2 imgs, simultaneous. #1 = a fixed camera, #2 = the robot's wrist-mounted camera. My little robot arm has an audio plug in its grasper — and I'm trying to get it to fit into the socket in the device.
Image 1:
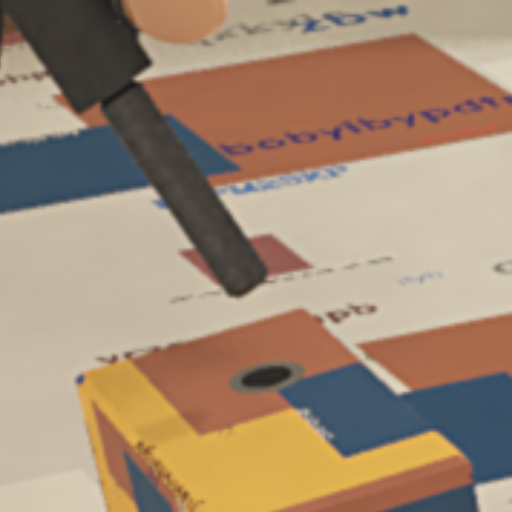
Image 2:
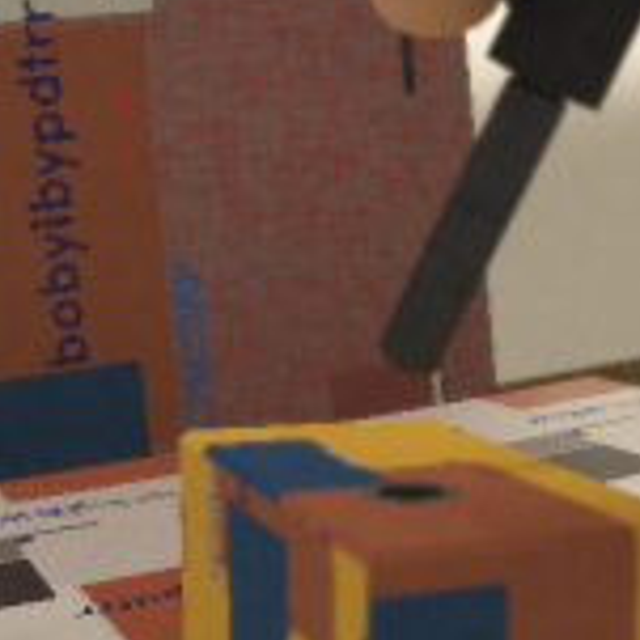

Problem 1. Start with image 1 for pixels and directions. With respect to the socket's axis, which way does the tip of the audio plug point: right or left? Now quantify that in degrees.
23° right
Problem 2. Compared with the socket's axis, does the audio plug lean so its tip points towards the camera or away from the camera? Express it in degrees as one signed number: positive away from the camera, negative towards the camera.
-14
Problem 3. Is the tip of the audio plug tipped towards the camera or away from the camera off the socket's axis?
towards
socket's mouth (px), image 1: [266, 377]
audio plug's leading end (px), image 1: [252, 288]
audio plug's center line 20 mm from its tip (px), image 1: [161, 156]
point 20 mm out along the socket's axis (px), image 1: [235, 233]
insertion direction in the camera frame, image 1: [0.14, 0.83, 0.54]
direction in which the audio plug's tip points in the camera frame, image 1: [0.54, 0.78, 0.31]
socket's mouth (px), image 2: [410, 492]
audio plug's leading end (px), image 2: [403, 364]
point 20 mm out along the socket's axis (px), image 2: [411, 286]
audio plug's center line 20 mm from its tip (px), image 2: [494, 179]
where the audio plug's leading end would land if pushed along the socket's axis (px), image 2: [403, 491]
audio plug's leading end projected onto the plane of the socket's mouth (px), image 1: [271, 377]
